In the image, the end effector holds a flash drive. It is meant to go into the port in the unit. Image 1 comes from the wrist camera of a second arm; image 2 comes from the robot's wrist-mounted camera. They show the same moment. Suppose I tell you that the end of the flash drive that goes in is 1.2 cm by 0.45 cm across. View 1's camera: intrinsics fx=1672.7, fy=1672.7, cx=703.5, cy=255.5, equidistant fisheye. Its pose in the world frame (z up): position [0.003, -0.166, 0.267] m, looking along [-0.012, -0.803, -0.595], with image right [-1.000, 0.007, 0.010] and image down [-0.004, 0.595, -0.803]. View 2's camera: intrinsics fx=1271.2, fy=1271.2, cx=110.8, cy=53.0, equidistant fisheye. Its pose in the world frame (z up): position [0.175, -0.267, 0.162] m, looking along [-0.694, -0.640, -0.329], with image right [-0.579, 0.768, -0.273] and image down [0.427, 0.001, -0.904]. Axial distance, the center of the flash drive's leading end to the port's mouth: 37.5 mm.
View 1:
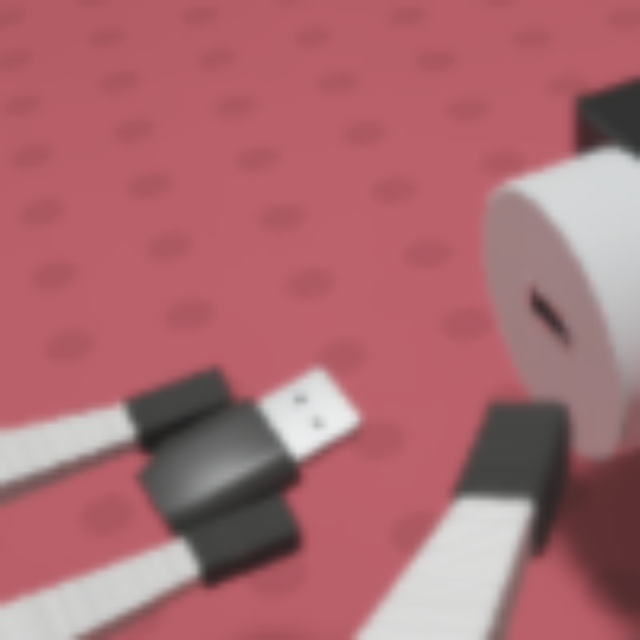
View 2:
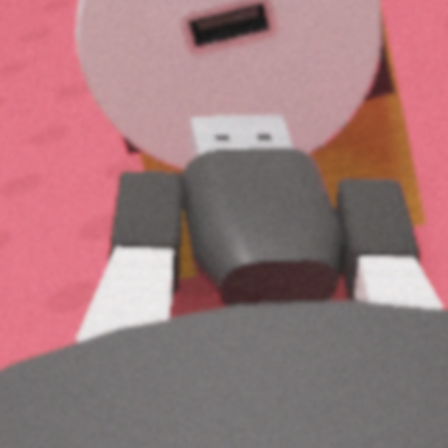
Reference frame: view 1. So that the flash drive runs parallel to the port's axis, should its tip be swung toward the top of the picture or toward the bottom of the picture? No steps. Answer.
down
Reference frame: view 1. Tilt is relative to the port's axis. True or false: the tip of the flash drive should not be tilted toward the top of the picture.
True
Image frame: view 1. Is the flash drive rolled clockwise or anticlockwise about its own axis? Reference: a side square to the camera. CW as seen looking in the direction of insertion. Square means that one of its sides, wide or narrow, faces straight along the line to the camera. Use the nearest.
anticlockwise
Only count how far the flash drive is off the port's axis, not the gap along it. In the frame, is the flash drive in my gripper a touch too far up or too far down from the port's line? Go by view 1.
down
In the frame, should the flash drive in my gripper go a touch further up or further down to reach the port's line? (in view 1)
up
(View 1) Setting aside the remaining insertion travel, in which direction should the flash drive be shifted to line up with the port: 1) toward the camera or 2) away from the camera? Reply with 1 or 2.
1
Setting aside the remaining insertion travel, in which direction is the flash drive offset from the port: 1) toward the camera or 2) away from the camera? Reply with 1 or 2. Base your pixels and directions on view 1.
2
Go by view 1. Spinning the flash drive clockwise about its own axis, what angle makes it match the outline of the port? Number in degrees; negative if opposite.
-17
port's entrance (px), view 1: (549, 316)
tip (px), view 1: (341, 401)
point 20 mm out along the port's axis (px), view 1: (440, 358)
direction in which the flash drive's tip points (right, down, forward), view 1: [0.78, -0.46, 0.43]
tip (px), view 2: (235, 130)
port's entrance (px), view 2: (229, 25)
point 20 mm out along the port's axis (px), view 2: (231, 73)
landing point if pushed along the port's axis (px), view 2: (230, 31)
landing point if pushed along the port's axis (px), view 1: (549, 321)
